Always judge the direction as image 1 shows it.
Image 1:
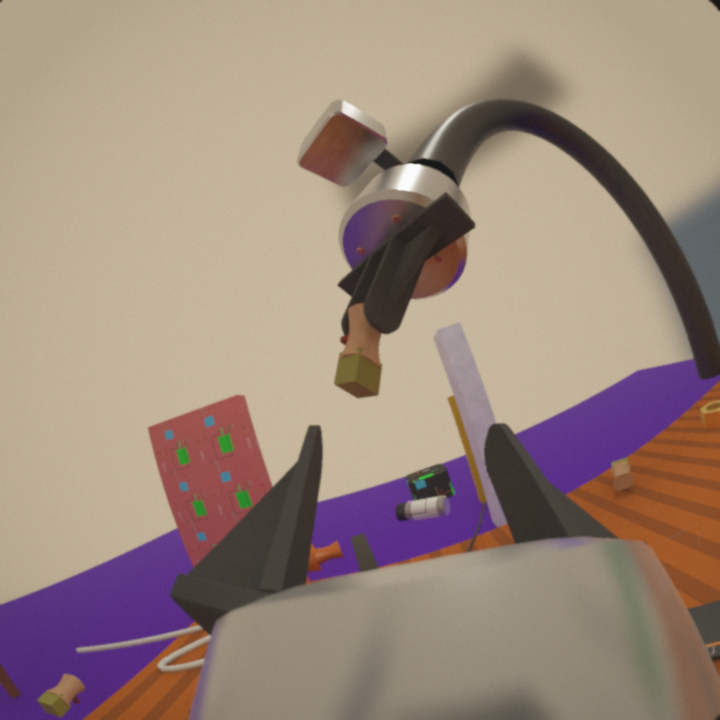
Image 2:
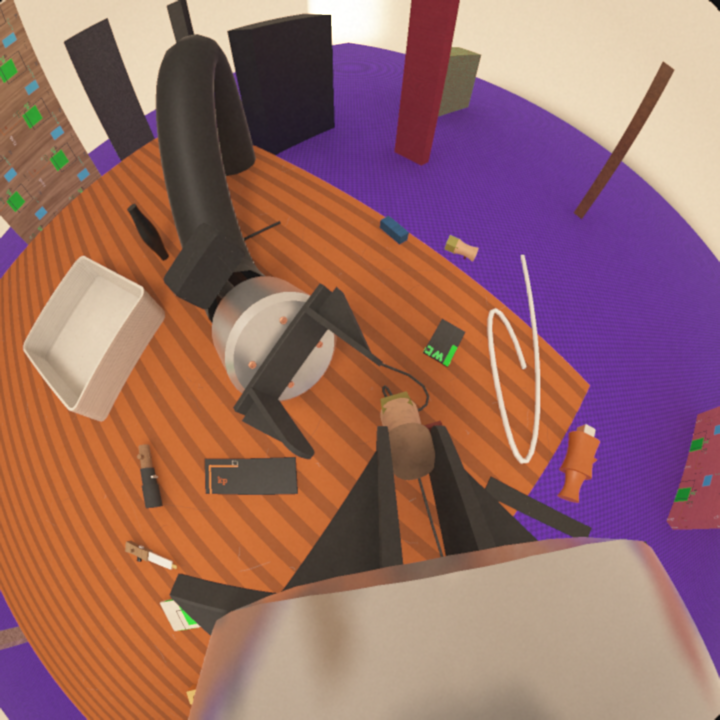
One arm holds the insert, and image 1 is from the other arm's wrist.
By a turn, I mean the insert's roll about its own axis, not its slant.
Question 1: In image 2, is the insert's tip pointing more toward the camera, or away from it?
Away

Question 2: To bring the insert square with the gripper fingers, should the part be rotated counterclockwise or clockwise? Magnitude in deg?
17 degrees counterclockwise

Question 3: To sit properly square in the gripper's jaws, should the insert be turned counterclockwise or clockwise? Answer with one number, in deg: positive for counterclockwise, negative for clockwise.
17
